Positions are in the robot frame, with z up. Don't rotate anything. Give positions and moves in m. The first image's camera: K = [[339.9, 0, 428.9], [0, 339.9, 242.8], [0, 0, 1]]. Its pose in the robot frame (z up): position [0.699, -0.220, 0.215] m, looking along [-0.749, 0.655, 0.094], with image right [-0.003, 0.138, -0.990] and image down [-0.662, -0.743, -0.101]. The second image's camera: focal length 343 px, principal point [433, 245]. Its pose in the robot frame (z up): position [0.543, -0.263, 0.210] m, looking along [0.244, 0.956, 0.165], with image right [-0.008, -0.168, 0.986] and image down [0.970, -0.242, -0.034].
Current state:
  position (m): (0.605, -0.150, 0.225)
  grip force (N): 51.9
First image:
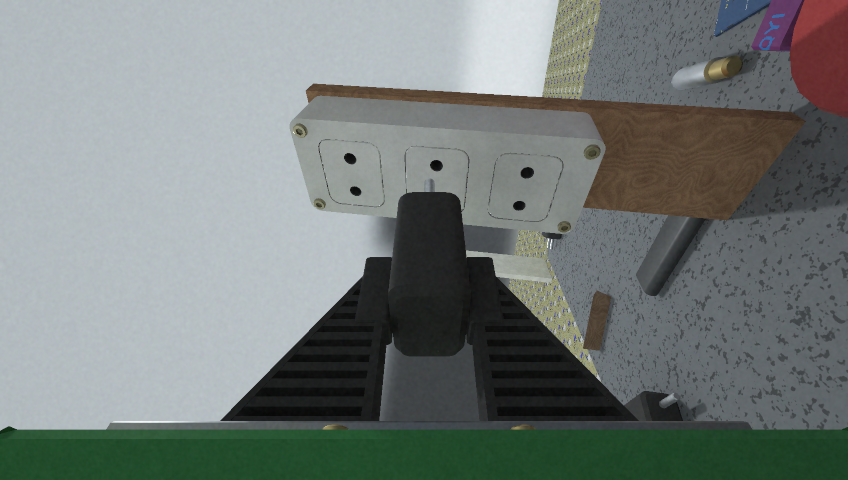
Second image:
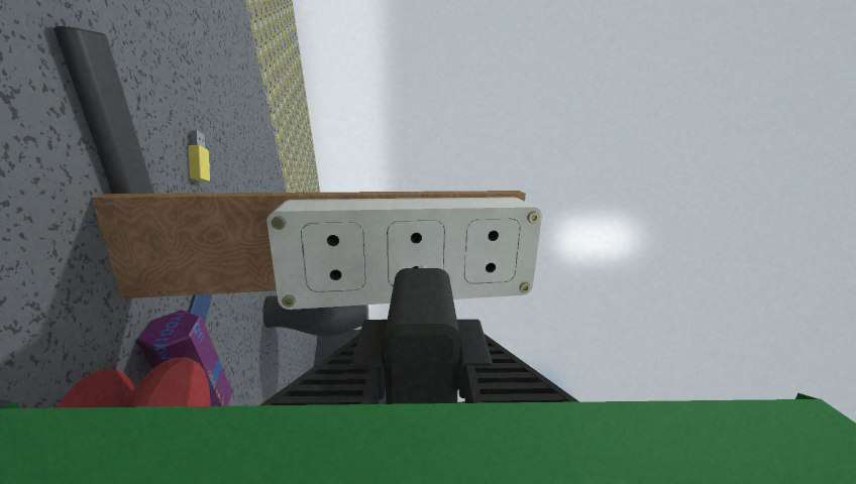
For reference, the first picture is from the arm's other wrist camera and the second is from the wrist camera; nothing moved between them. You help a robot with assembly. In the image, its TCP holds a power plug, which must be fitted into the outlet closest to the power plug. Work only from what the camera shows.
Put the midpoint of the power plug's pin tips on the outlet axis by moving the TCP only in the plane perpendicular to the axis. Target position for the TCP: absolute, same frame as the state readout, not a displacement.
(0.598, -0.151, 0.225)

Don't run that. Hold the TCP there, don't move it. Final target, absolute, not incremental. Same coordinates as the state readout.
(0.605, -0.150, 0.225)

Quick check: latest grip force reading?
51.9 N
